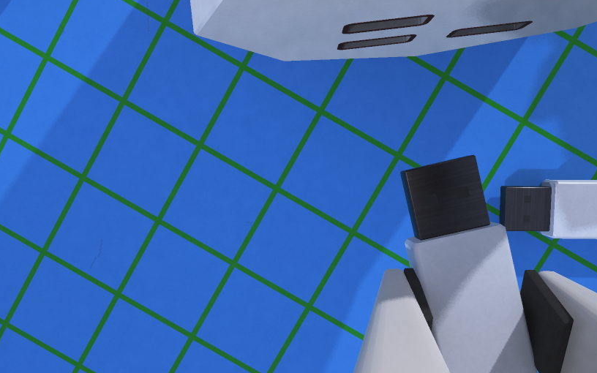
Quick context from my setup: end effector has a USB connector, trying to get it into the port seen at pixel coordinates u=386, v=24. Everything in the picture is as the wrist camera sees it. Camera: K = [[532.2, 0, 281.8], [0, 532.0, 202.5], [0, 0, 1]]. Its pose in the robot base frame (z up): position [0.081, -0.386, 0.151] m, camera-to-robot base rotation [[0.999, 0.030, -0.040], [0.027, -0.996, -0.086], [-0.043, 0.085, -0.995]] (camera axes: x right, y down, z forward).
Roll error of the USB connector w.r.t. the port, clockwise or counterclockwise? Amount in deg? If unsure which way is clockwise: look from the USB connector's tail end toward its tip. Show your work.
Across its tip, its midline runs from x=401, y=171 to x=471, y=155
Matched to the port, that would run from x=401, y=171 to x=471, y=155
So it's rolled about 0°
Answer: 0 deg
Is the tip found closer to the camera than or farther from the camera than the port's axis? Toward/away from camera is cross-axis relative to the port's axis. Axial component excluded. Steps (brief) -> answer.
Tip at x=436, y=163, port at x=386, y=24
Gap along the axis ≈ 23.6 mm
Pushed straight in, it lands at x=425, y=21
Its miss has a component of 3.5 px farther from the camera
Scale that way ≈ 1.35 px/mm
Offset = 3.5 / 1.35 = 2.6 mm
Answer: Farther
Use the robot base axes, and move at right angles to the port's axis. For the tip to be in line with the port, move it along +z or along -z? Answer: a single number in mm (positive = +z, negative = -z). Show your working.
Move right ≈ -6.2 mm, along [0.97, 0.13, 0.20]
Move farther from the camera ≈ -2.6 mm, along [0.20, 0.03, -0.98]
z: -6.2 × 0.2 + -2.6 × -0.98 = 1.3 mm
Answer: 1.3
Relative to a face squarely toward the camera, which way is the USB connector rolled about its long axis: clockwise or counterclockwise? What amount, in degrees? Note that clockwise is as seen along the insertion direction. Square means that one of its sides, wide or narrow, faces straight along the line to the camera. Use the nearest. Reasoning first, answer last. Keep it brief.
Across its tip, its midline runs from x=401, y=171 to x=471, y=155
Square to the camera, that would run from x=401, y=171 to x=473, y=154
So it's rolled about 13° clockwise
Answer: Clockwise, 13 deg
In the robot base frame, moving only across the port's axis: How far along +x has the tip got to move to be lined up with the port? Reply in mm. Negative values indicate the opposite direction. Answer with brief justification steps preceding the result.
Move right ≈ -6.2 mm, along [0.97, 0.13, 0.20]
Move farther from the camera ≈ -2.6 mm, along [0.20, 0.03, -0.98]
x: -6.2 × 0.97 + -2.6 × 0.2 = -6.5 mm
Answer: -6.5
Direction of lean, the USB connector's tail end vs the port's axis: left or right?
Right
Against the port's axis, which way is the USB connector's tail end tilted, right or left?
Right
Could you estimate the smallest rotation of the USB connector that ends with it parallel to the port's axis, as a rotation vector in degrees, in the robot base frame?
[2, 0, -7]
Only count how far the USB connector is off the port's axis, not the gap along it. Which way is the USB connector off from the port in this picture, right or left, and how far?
Right, 6.2 mm
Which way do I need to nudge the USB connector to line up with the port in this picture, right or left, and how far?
Left, 6.2 mm
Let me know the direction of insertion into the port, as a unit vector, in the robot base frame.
[-0.13, 0.99, 0.00]
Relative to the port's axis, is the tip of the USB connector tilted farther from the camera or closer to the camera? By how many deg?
Farther, 1 deg
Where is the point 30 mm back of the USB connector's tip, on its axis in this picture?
x=474, y=333
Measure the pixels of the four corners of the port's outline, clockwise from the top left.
x=349, y=25, x=428, y=15, x=421, y=23, x=347, y=32
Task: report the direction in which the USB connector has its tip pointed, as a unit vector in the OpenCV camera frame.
[-0.23, -0.97, -0.03]
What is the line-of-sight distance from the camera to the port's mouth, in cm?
9.4 cm
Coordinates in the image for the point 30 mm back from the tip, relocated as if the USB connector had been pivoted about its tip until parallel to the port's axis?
x=450, y=334
